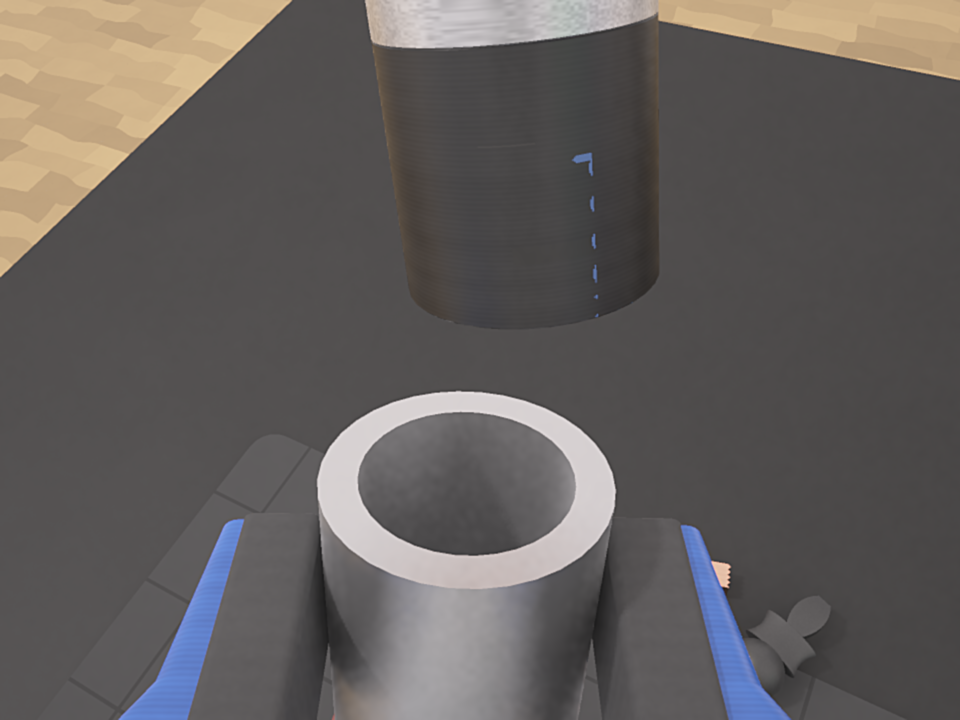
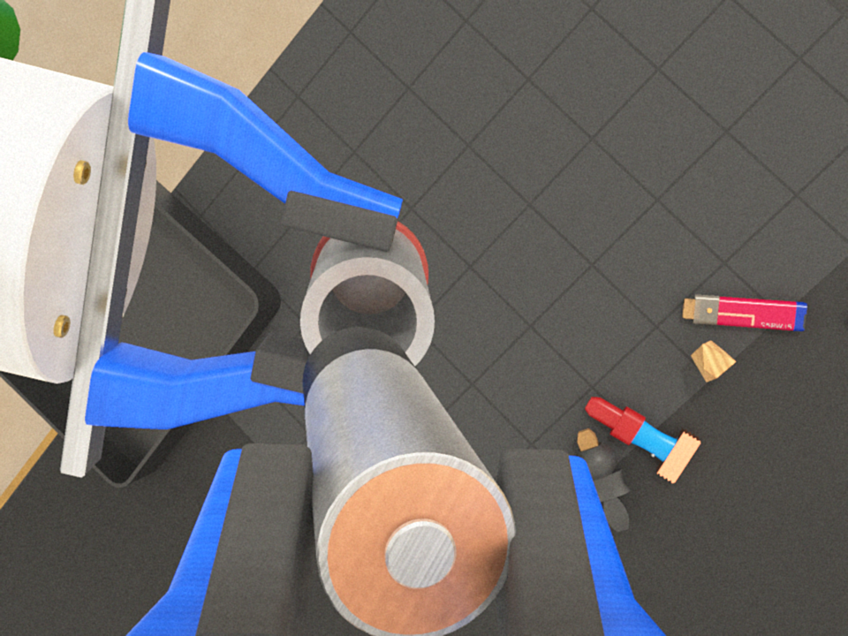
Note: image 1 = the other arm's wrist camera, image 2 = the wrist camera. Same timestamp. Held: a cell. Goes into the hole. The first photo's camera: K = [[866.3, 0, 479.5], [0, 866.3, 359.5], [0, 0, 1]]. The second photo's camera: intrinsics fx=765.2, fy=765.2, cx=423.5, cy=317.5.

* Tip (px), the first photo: [532, 277]
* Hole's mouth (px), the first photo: [467, 476]
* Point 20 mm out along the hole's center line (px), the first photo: [475, 298]
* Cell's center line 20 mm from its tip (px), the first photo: [513, 26]
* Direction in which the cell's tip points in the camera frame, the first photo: [0.10, 0.88, 0.47]
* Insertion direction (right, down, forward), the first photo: [-0.04, 0.84, 0.54]
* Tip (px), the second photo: [357, 380]
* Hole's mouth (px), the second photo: [367, 322]
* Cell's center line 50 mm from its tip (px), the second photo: [393, 478]
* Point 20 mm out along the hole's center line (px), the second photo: [366, 353]
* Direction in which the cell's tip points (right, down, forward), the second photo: [-0.17, -0.17, 0.97]
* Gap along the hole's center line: 23 mm
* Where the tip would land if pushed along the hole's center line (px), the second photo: [360, 342]
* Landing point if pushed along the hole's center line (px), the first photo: [515, 481]
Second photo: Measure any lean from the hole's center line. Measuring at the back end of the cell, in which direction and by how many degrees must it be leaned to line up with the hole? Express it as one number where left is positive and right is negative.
+6°
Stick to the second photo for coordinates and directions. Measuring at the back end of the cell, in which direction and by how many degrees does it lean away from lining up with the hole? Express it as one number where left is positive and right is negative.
-6°
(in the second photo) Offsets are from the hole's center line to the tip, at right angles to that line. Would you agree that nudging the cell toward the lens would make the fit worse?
No
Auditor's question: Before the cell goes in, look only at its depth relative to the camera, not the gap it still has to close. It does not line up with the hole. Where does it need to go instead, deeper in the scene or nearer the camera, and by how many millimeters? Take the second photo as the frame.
Nearer the camera, 5 mm
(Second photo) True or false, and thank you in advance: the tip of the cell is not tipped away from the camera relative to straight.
False
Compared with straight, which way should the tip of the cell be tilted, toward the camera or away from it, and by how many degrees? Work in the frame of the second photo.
Toward the camera, 7°
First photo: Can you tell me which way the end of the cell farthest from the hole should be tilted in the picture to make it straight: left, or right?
Right
